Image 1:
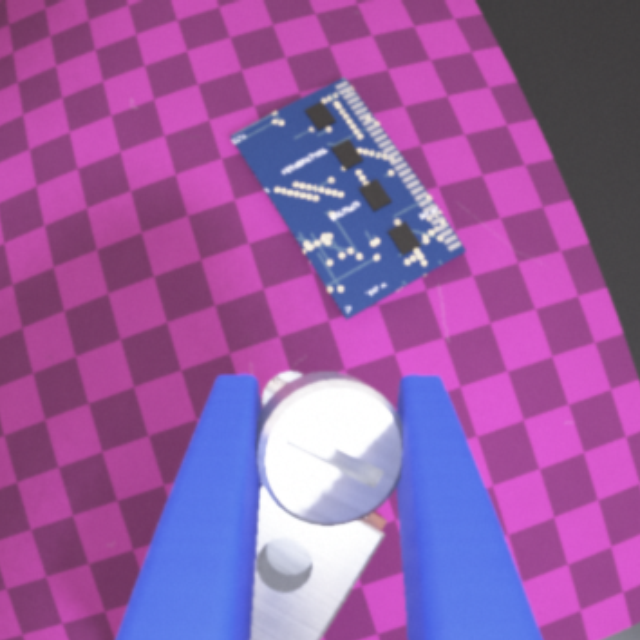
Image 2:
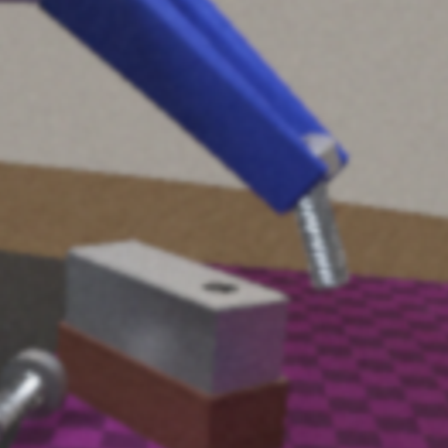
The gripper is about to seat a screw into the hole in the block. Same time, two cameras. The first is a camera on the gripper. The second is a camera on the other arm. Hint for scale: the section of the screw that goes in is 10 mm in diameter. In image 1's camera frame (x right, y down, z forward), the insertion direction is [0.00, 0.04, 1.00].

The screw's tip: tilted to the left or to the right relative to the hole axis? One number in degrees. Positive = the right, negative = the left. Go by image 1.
-12

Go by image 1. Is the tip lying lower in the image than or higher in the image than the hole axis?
higher

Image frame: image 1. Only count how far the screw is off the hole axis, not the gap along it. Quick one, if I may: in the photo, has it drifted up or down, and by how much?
Up, 29.9 mm

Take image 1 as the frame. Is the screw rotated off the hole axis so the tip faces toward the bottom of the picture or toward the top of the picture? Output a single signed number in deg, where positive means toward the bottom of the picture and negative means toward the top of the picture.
-17

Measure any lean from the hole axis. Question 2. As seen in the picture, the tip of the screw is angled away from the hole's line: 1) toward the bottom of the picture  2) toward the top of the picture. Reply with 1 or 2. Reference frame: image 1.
2

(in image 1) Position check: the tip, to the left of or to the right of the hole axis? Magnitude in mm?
right, 1.4 mm

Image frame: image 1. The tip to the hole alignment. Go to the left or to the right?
left

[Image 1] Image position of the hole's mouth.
[284, 565]

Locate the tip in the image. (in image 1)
[289, 399]

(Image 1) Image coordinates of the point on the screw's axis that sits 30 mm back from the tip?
[324, 444]

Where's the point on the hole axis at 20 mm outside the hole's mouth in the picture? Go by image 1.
[276, 584]

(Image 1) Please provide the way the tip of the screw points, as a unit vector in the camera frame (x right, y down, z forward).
[-0.21, -0.25, 0.95]

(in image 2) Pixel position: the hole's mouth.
[220, 287]

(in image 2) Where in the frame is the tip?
[331, 281]

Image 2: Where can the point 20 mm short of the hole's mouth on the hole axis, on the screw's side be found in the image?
[226, 213]

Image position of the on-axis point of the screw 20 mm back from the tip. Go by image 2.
[312, 209]

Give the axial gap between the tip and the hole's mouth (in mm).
6.7 mm

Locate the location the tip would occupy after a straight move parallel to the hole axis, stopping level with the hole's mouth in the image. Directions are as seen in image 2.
[329, 306]

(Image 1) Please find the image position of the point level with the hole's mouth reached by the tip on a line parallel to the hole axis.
[291, 402]
